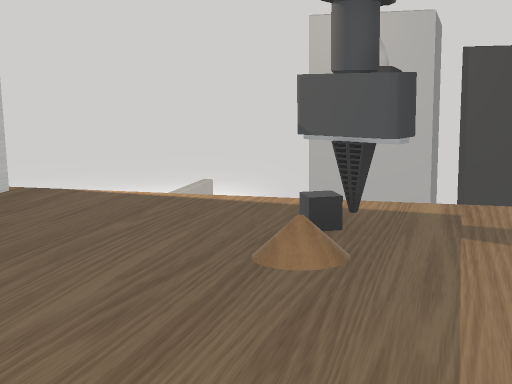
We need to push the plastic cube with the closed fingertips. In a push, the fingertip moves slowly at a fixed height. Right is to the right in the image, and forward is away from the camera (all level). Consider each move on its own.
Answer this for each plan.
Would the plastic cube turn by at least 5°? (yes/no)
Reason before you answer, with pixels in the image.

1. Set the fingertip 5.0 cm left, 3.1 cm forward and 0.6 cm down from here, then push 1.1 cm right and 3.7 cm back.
Center of mass: (320, 210)
Path: (303, 213) to (316, 219)
Looking along the push, its line passes 0.1 cm left of the center of mass.
That leaves almost no lever to turn it.
Answer: no

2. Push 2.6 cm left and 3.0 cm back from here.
Center of mass: (320, 210)
Path: (353, 212) to (331, 218)
Looking along the push, its line passes 1.5 cm left of the center of mass.
Pushing on the left turns it clockwise.
Answer: yes

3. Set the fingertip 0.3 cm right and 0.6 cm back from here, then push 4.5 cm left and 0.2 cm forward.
Center of mass: (320, 210)
Path: (357, 213) to (313, 213)
Looking along the push, its line passes 1.3 cm right of the center of mass.
Pushing on the right turns it counterclockwise.
Answer: yes
